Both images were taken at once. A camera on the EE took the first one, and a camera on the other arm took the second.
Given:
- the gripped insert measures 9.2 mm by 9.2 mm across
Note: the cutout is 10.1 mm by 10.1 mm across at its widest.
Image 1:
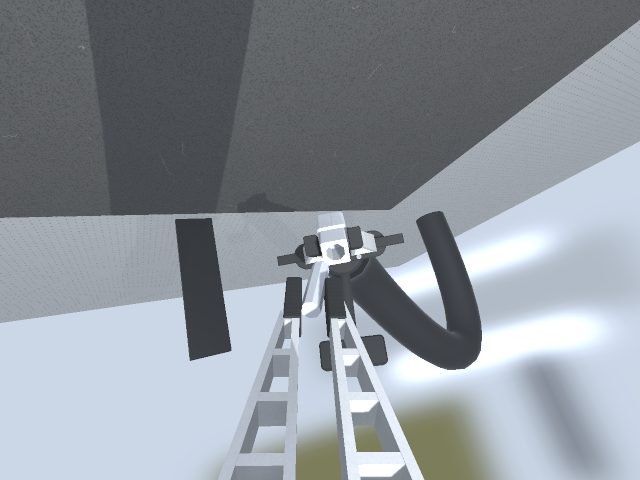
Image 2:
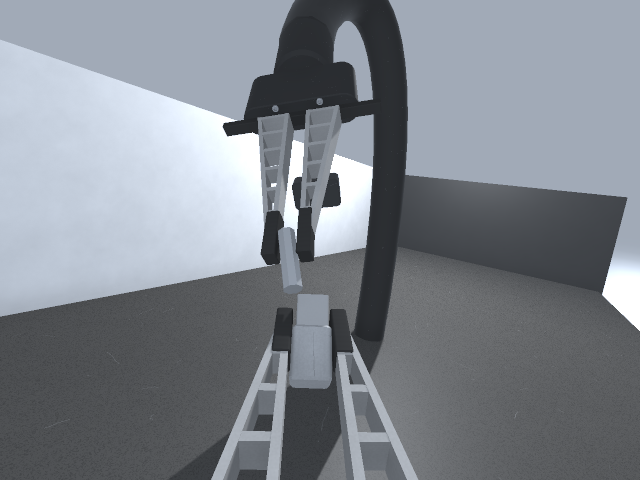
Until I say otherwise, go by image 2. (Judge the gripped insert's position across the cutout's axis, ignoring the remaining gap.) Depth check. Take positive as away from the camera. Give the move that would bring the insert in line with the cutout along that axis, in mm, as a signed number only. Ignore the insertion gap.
+6.5
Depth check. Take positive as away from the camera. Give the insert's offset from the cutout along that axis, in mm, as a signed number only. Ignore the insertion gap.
-6.5
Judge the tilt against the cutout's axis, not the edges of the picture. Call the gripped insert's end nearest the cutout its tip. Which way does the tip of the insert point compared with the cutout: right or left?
Right
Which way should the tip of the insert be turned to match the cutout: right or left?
Left
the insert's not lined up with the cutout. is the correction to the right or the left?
to the right
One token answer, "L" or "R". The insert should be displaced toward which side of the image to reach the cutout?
R
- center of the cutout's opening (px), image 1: (335, 252)
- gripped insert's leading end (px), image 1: (320, 268)
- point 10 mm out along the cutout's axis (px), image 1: (337, 261)
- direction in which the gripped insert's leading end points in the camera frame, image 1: [0.15, -0.44, 0.89]
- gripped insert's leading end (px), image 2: (293, 289)
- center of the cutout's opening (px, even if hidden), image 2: (312, 301)
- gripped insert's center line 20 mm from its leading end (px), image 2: (288, 255)
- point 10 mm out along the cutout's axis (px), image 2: (313, 283)
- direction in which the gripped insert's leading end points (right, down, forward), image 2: [0.15, 0.78, -0.60]
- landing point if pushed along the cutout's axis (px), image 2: (292, 294)
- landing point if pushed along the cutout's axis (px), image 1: (320, 265)
